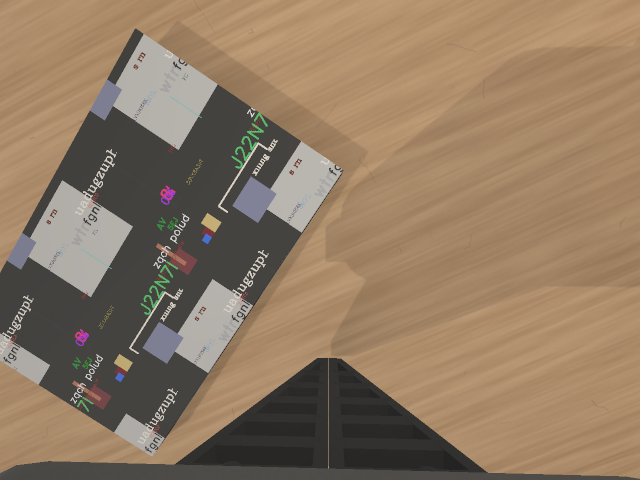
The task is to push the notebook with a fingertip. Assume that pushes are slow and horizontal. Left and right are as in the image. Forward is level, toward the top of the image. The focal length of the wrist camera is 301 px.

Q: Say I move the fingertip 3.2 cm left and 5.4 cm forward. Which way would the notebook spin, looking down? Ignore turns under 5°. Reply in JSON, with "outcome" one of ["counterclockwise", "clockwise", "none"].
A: {"outcome": "counterclockwise"}

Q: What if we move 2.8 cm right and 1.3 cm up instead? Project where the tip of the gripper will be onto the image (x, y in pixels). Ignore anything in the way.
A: (408, 385)
